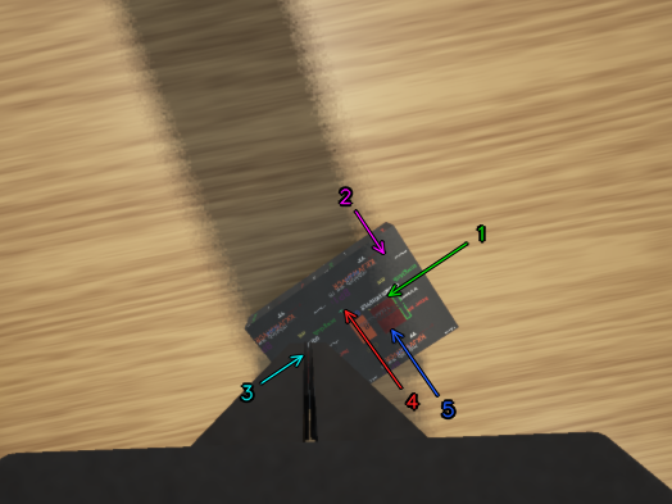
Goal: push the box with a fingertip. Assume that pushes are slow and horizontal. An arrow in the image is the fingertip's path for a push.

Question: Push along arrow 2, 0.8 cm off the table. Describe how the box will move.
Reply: It slides, and turns clockwise by about 15° (seen from above).
